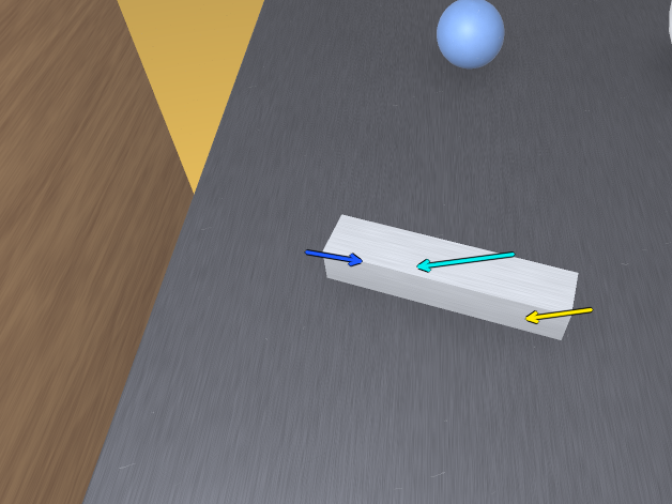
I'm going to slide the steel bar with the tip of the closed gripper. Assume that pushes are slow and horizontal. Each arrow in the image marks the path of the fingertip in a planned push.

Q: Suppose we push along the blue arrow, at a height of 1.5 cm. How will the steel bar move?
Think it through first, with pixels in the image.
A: The push goes from (306, 252) to (359, 261).
In the image, it goes mostly right.
The center of mass is at (448, 275).
The push's line passes through the center of mass.
Pushing right, through the center of mass, slides it with almost no turn.
Answer: It slides along with almost no turn.
